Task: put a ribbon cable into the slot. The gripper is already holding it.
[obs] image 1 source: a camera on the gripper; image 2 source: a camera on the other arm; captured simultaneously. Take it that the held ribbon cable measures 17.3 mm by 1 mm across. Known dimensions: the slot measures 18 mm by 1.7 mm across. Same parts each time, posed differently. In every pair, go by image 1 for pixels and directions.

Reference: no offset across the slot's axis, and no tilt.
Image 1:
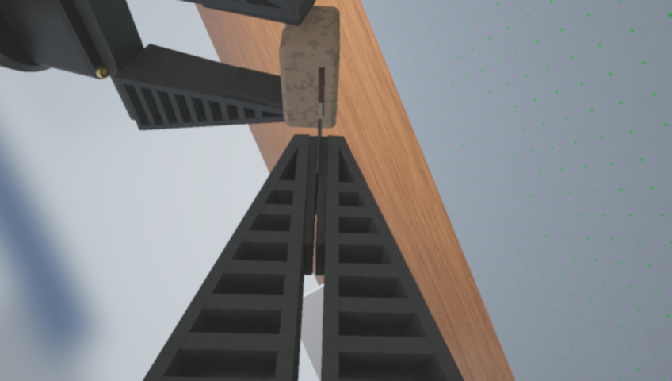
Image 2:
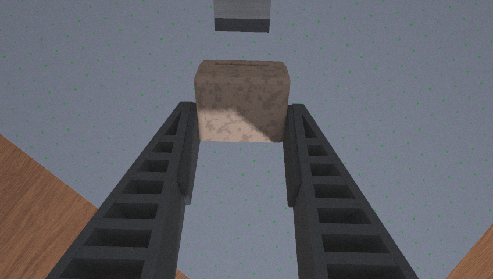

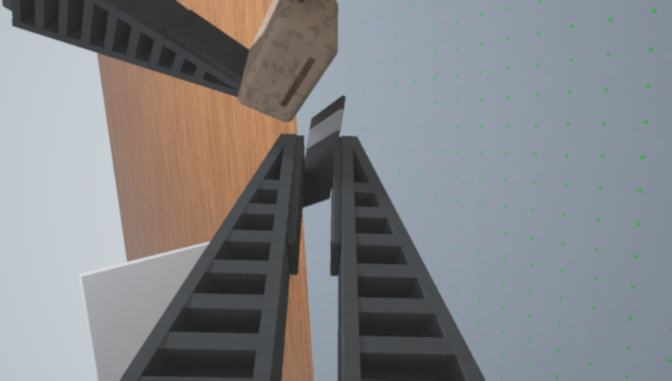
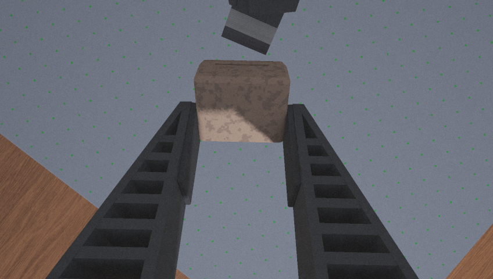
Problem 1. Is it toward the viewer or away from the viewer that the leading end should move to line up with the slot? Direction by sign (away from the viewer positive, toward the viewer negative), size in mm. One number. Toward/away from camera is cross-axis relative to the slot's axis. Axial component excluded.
-4.5
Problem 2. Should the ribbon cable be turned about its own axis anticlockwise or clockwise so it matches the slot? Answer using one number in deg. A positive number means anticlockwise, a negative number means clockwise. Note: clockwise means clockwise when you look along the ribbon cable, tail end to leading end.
2
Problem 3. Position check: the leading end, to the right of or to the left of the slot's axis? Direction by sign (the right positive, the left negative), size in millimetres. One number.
8.6
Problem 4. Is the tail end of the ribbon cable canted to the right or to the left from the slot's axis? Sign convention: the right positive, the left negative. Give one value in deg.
-6

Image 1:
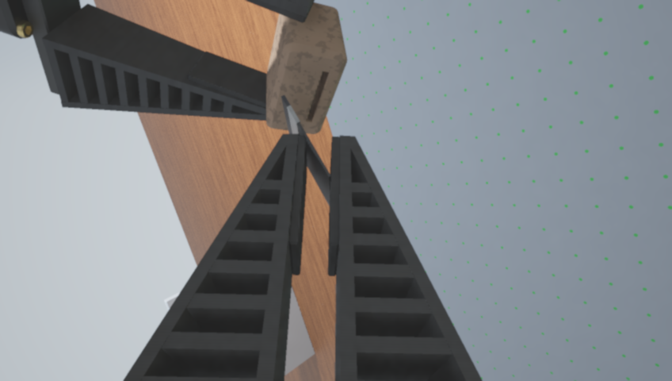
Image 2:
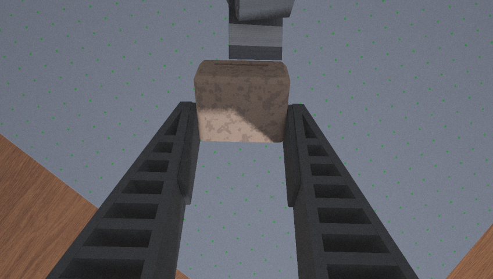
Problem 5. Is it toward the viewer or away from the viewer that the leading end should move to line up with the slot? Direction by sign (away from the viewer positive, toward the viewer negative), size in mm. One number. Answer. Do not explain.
-2.2
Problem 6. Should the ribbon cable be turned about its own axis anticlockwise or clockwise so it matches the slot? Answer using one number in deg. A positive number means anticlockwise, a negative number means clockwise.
-21
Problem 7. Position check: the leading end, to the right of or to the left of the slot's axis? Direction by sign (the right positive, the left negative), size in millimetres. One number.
-8.8
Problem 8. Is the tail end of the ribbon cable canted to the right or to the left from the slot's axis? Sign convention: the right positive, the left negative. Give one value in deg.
21

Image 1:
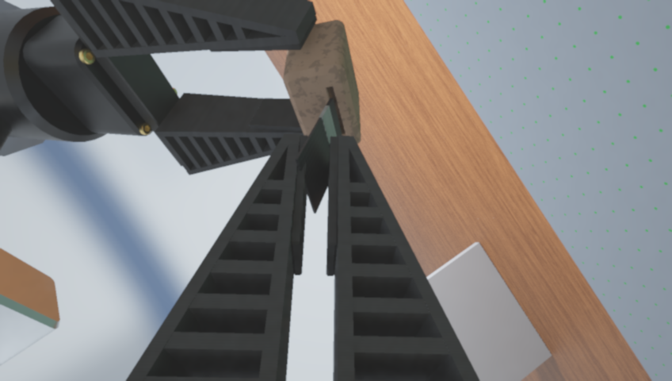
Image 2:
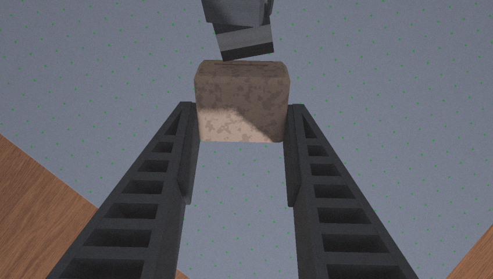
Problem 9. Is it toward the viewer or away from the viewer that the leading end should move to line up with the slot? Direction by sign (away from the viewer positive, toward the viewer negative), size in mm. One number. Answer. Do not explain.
-2.2
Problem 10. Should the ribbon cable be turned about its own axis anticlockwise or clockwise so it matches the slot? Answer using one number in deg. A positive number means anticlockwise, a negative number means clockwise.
-2
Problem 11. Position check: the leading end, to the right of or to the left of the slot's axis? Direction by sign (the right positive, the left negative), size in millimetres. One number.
0.4
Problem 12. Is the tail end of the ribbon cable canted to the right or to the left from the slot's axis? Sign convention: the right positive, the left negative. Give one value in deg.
-16

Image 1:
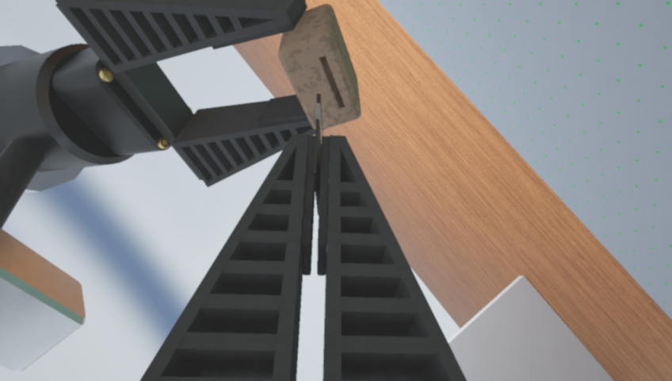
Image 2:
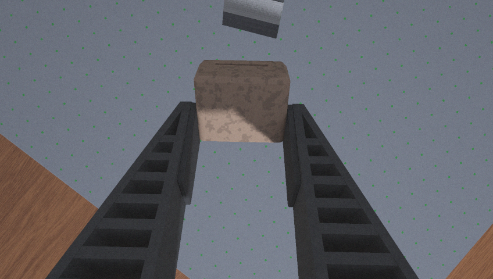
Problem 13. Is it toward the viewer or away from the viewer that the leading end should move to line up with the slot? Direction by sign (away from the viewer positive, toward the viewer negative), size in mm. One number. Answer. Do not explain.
-3.8
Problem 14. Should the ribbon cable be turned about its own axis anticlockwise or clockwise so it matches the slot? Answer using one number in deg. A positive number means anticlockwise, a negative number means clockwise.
18
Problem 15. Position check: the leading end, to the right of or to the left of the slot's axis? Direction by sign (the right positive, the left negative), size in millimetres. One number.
-3.8
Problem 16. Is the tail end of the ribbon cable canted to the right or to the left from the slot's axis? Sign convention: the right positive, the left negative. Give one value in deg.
-1
